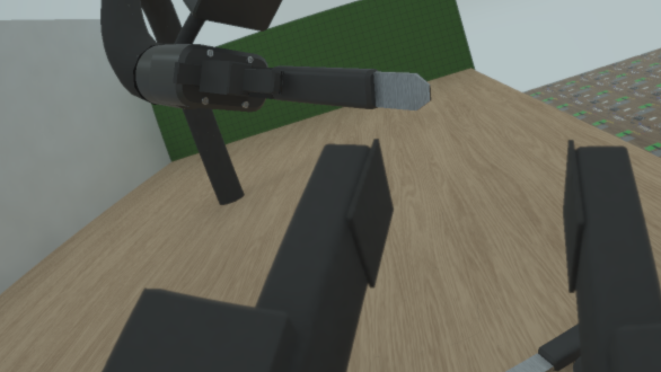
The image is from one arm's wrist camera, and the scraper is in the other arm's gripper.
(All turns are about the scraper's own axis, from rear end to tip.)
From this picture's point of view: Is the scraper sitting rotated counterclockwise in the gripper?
Yes
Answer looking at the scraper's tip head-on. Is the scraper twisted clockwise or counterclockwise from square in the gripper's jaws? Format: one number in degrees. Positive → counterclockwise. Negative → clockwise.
15
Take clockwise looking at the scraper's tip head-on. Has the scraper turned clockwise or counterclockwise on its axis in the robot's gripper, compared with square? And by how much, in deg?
Counterclockwise, 15°
